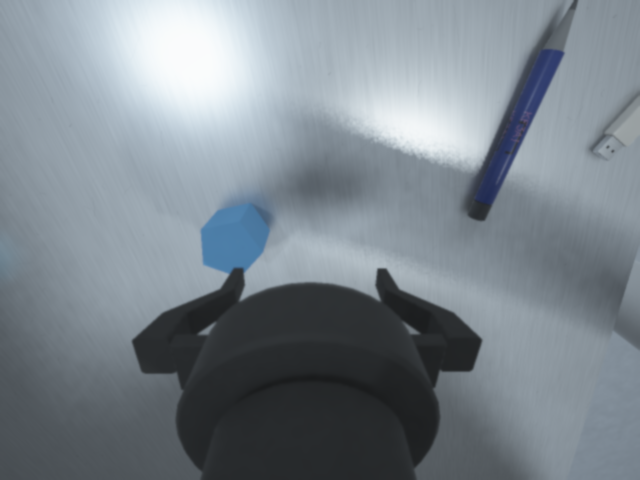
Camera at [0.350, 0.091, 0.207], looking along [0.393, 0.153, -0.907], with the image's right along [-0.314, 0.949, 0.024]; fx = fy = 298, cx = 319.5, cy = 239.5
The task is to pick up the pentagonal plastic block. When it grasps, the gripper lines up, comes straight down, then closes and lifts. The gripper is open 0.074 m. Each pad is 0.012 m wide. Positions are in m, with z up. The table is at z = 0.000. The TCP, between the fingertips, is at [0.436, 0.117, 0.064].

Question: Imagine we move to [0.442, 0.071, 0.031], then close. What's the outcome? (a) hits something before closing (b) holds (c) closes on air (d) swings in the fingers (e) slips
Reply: b

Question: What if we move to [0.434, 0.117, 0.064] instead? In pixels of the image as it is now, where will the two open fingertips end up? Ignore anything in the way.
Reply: [244, 275] and [376, 275]

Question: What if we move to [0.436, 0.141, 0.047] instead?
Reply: [287, 271] and [404, 272]

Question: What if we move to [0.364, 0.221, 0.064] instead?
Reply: [472, 214] and [611, 215]

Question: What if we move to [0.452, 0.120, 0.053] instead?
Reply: [247, 289] and [366, 289]

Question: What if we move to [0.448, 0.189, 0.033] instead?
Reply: [349, 293] and [452, 293]

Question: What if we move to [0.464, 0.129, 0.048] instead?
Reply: [257, 303] and [371, 303]

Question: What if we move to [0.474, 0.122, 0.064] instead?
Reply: [238, 329] and [358, 329]
